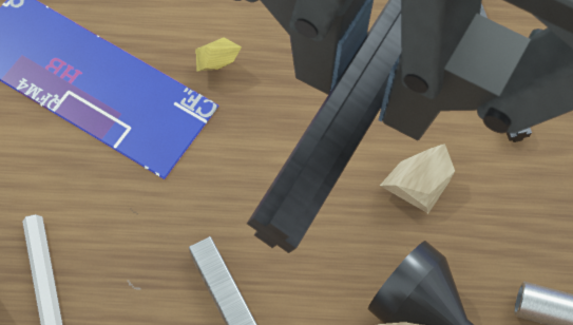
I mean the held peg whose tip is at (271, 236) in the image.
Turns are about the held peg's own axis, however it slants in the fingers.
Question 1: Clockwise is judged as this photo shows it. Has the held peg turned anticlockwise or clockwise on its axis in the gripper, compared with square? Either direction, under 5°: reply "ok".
Clockwise
